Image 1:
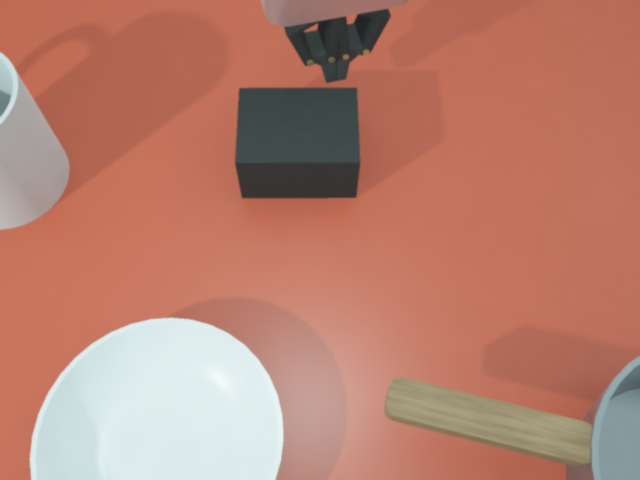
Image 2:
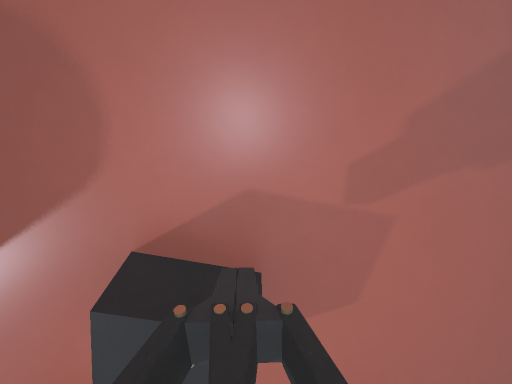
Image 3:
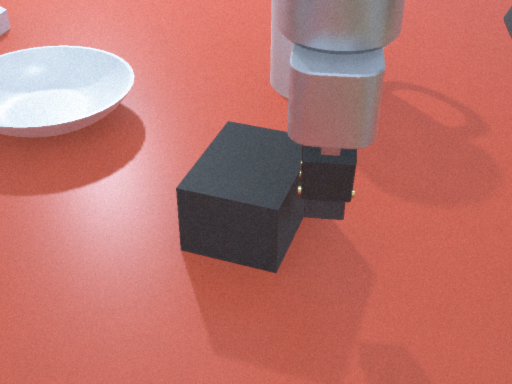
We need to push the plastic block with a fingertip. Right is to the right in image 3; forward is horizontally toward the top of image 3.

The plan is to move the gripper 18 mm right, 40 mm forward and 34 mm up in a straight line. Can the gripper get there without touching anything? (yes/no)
yes
